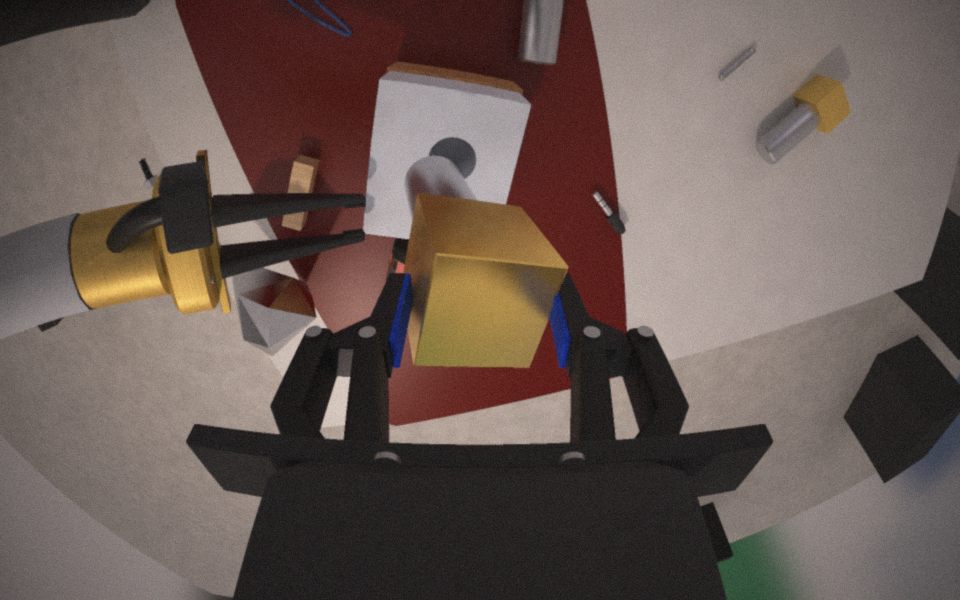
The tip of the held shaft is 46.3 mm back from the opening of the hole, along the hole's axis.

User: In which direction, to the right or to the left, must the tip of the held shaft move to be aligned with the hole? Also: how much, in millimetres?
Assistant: Right, 11 mm
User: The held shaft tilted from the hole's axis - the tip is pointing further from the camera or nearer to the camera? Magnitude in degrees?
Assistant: Further, 1°
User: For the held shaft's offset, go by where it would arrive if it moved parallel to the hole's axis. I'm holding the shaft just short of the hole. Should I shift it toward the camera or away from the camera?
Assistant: I should shift it away from the camera.
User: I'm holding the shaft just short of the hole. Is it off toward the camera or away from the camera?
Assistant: It's off toward the camera.
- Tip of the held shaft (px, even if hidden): (432, 181)
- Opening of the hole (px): (452, 160)
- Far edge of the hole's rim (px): (451, 182)
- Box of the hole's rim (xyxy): [427, 137, 476, 182]
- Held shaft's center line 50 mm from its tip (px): (447, 219)
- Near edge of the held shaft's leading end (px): (432, 158)
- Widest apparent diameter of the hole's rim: 48 px
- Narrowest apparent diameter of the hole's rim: 45 px
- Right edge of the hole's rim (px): (476, 161)
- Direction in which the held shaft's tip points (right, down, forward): [-0.23, -0.57, 0.79]
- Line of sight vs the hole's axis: 17°
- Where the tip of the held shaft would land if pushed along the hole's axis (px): (434, 157)
